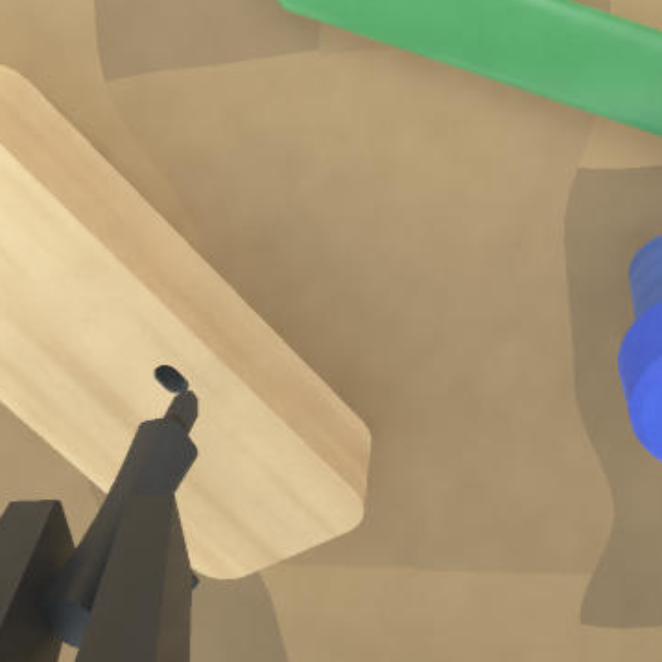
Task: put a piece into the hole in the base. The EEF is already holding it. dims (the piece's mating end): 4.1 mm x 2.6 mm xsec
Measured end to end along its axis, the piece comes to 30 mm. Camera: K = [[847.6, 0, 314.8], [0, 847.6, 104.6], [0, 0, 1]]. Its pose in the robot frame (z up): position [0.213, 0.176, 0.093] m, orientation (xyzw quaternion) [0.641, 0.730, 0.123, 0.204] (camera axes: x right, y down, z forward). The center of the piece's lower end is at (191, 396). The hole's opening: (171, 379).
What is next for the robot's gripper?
Swing the piece's rear end 6 deg right and 4 deg toward the camera, pivoting on its tip. Turn it 12 deg counterclockwise, as seen from its rear end. Move the piece 3 mm left. Then push it straight in.

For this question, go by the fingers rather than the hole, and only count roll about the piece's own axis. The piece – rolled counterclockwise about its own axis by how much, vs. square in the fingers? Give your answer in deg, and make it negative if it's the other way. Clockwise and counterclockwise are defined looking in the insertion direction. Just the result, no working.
23

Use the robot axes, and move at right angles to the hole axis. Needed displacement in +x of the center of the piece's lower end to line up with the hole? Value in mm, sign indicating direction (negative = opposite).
0

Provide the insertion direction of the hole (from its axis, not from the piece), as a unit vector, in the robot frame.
[0.00, 0.00, -1.00]

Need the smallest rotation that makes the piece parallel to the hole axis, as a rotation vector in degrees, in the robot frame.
[-7, -2, 0]

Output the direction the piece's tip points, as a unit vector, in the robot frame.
[-0.04, 0.12, -0.99]
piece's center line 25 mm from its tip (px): (96, 579)
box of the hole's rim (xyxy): [155, 366, 186, 392]
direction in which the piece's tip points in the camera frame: [0.26, -0.45, 0.85]
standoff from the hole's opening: 2 mm
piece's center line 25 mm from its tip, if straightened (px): (124, 581)
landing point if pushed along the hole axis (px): (195, 386)
